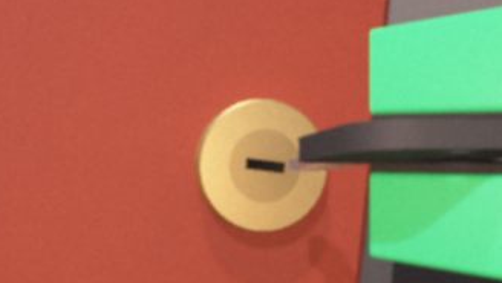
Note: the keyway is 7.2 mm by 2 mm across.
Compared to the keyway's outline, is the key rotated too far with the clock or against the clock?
against
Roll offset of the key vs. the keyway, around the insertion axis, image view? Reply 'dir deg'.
ccw 7
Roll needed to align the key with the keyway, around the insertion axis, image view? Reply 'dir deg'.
cw 7
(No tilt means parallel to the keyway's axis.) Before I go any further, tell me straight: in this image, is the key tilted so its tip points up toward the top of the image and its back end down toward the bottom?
No
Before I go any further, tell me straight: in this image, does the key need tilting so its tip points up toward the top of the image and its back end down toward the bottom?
Yes
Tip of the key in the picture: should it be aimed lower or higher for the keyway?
higher
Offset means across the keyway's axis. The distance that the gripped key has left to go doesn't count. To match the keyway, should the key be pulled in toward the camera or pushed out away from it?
Pulled in
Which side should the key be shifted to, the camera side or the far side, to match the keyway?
The camera side, 2.9 mm.
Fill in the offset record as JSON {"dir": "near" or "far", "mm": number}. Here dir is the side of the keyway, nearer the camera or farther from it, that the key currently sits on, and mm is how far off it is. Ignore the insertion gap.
{"dir": "far", "mm": 2.9}
